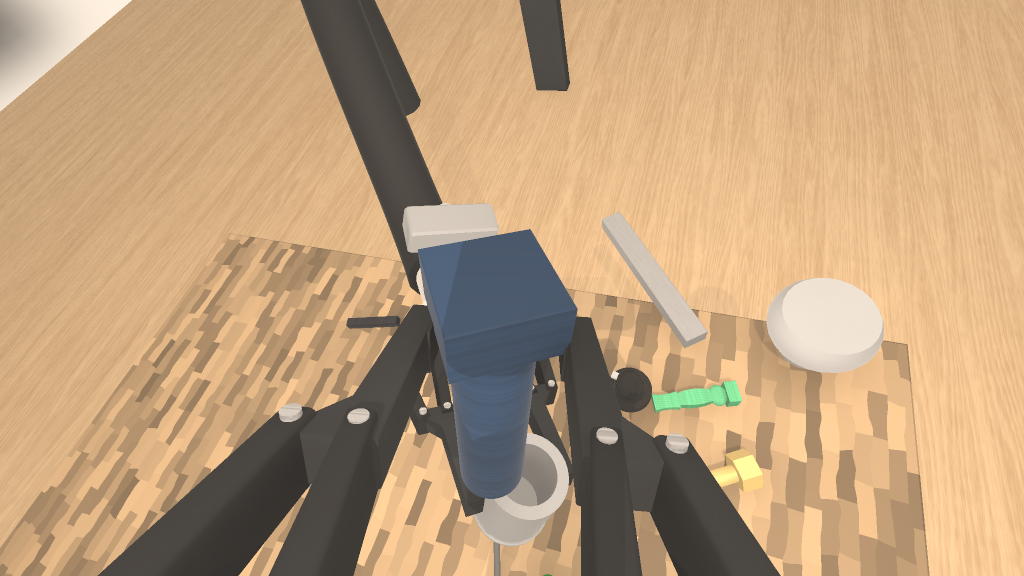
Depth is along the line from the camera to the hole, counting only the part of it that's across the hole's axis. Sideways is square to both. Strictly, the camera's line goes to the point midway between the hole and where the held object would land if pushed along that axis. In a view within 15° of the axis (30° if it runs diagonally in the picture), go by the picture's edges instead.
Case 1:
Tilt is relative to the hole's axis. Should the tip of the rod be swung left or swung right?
It should be swung left.
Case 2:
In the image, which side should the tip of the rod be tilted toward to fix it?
Left
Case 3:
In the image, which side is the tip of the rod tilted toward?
Right
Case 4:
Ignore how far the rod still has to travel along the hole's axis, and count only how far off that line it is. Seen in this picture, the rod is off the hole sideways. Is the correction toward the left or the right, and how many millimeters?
Toward the right, 18 mm
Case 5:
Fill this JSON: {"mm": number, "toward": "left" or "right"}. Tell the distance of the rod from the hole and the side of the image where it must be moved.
{"mm": 18, "toward": "right"}
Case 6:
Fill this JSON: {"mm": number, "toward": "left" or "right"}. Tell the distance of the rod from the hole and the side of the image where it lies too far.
{"mm": 18, "toward": "left"}
